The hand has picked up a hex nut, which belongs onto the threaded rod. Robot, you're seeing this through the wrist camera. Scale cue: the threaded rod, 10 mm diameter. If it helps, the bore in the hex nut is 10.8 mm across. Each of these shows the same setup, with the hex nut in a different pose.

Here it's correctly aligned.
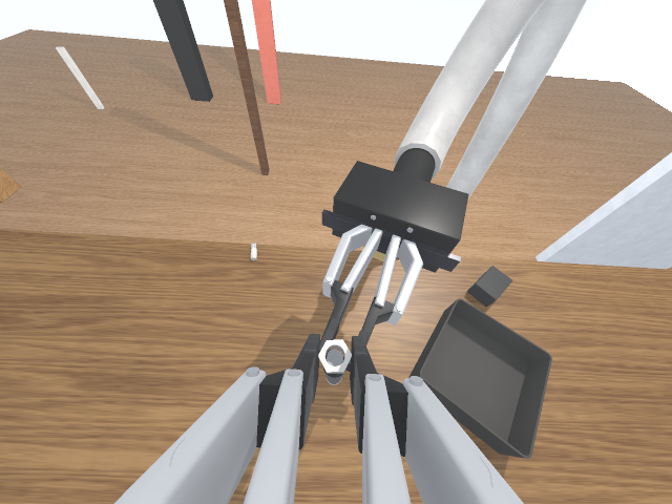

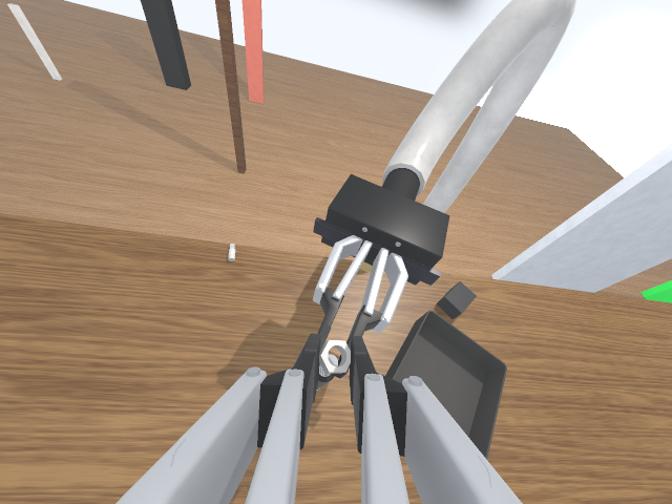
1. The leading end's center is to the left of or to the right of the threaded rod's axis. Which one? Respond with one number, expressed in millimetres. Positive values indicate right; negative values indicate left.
+0.1
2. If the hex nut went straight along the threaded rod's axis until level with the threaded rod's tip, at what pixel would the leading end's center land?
x=330, y=360
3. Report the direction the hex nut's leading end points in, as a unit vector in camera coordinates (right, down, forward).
[-0.31, 0.47, 0.83]
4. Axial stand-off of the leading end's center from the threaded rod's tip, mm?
Hard to tell when looking along the axis: probably 0 to 15 mm. A look from the side would settle it.

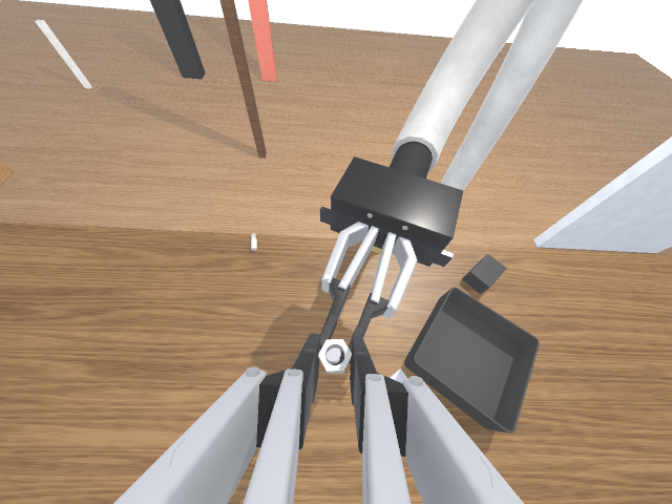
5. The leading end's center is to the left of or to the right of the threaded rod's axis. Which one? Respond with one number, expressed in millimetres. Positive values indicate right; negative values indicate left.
+1.3
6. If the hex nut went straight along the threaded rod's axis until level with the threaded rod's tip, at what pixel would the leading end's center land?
x=335, y=359
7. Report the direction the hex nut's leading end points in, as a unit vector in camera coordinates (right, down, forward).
[0.00, 0.56, 0.83]
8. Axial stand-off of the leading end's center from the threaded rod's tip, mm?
Hard to tell when looking along the axis: probably 3 to 21 mm. A look from the side would settle it.

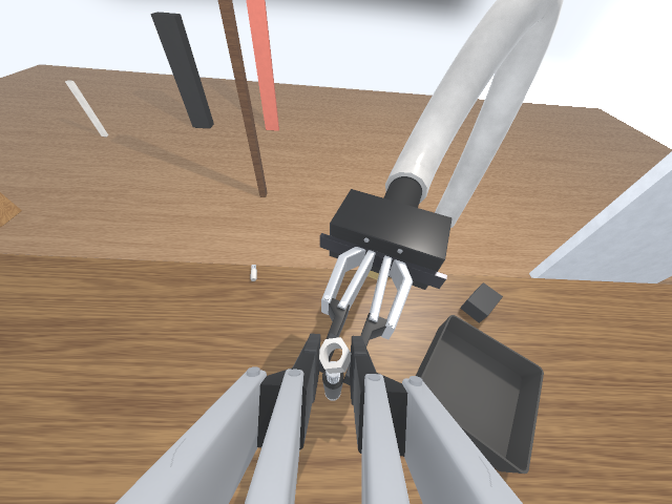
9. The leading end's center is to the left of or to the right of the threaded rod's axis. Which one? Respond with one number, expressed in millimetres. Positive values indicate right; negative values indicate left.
+2.2
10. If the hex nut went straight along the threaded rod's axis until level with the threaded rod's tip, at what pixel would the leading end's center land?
x=336, y=365
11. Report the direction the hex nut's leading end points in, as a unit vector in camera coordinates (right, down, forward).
[0.29, 0.65, 0.70]
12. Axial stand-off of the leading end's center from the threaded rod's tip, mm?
Hard to tell when looking along the axis: probably 9 to 27 mm. A look from the side would settle it.

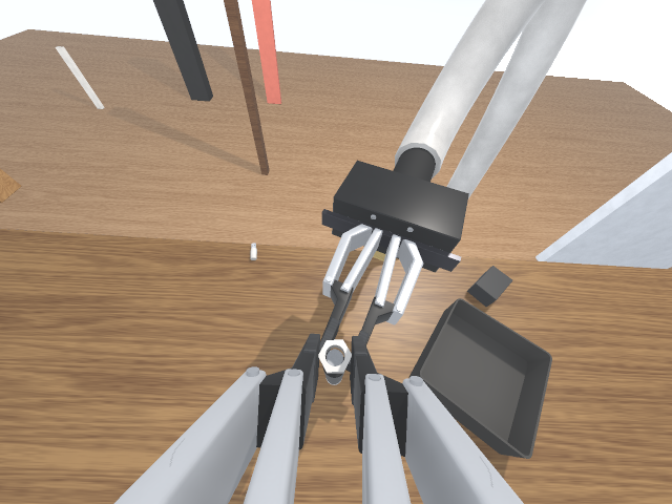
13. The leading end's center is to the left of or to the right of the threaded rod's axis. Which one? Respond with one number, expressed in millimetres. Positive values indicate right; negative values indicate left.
+0.1
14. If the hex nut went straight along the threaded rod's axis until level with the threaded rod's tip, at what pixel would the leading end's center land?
x=335, y=357
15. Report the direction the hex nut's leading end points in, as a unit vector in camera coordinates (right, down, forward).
[-0.01, 0.52, 0.86]
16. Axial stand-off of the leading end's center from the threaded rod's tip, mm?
Hard to tell when looking along the axis: probably 0 to 6 mm. A look from the side would settle it.

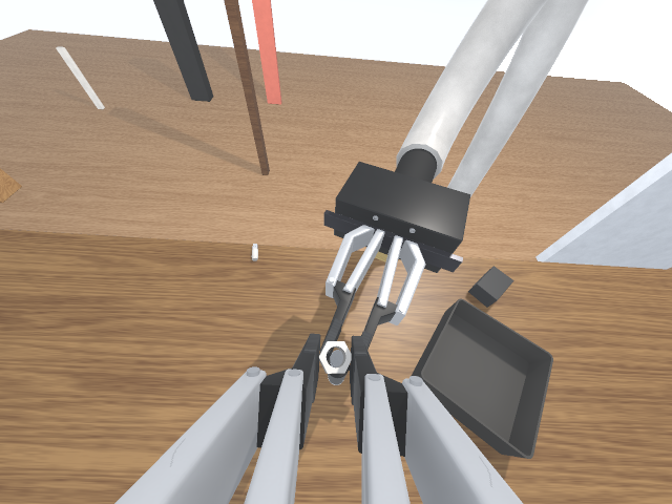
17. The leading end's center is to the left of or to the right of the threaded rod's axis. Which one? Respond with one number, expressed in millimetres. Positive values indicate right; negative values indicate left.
-2.6
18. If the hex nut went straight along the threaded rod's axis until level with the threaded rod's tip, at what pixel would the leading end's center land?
x=334, y=358
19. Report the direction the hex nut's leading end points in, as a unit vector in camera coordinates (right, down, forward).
[-0.14, 0.43, 0.89]
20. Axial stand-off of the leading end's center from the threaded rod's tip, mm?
Hard to tell when looking along the axis: probably 0 to 7 mm. A look from the side would settle it.
